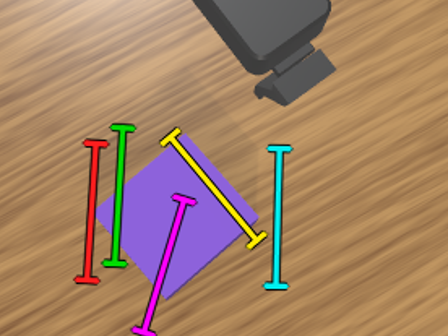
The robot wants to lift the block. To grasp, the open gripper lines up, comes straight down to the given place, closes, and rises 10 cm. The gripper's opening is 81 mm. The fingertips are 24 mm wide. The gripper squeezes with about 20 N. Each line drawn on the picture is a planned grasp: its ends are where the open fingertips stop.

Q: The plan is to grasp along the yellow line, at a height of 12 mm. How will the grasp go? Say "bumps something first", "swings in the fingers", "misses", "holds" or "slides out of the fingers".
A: holds
